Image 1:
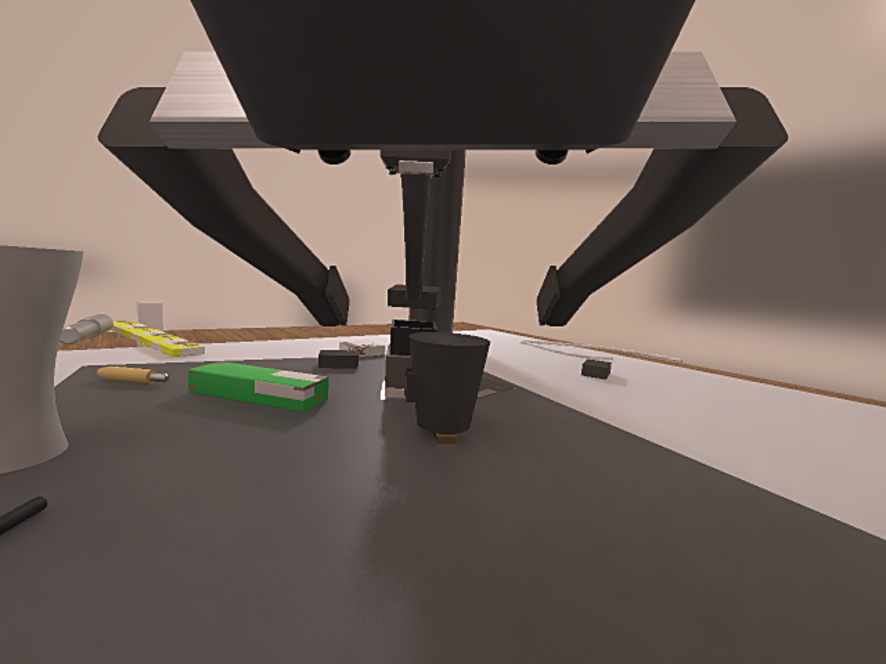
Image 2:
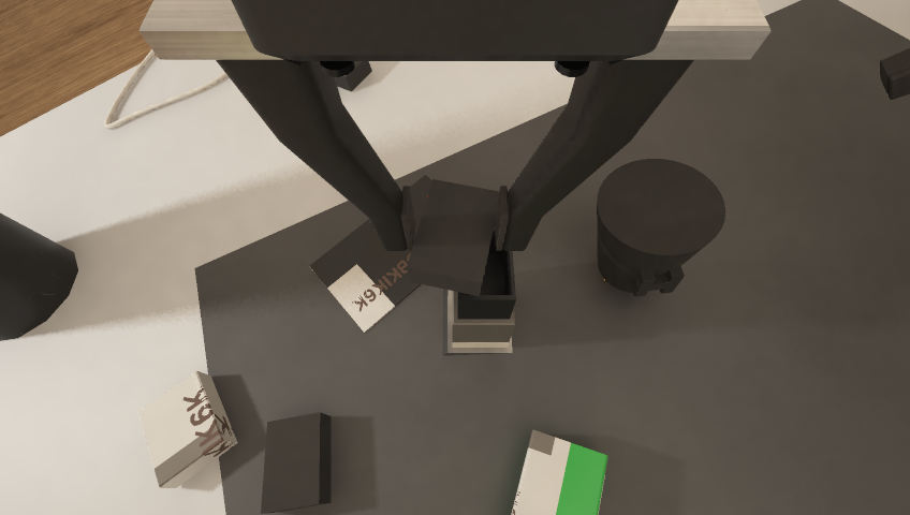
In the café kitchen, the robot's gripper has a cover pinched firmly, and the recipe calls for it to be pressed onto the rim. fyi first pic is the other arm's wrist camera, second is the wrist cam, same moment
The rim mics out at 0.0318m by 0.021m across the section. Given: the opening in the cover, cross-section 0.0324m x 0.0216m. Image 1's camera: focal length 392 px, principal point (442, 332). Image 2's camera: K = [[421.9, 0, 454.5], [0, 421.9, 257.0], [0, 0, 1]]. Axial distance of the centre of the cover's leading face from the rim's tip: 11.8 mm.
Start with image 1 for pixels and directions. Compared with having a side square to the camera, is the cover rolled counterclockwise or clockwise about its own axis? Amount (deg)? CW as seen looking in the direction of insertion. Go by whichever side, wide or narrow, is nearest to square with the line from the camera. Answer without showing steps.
12° clockwise
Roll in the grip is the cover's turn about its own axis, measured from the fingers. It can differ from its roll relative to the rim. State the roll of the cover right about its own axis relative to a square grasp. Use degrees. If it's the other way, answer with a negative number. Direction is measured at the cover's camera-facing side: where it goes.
-13
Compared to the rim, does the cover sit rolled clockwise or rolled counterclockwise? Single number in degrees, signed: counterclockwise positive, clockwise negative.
-13
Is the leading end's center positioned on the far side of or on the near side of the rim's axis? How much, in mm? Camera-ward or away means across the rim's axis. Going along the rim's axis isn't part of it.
11 mm to the far side
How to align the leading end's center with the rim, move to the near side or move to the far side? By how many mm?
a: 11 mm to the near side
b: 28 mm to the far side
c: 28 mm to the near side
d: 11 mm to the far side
a
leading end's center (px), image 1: (415, 304)
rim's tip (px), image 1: (414, 324)
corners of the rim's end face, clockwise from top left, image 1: (392, 319), (435, 321), (437, 329), (390, 326)
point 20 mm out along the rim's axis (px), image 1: (415, 296)
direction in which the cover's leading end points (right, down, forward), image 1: [-0.04, 0.96, 0.28]
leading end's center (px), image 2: (455, 244)
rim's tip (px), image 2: (485, 261)
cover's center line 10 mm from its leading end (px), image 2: (455, 231)
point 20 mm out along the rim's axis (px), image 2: (489, 233)
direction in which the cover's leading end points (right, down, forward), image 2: [0.00, 0.44, 0.90]
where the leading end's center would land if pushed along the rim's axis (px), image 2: (455, 260)
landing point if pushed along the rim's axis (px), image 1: (414, 320)
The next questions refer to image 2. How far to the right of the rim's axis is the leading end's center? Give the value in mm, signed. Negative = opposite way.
-11
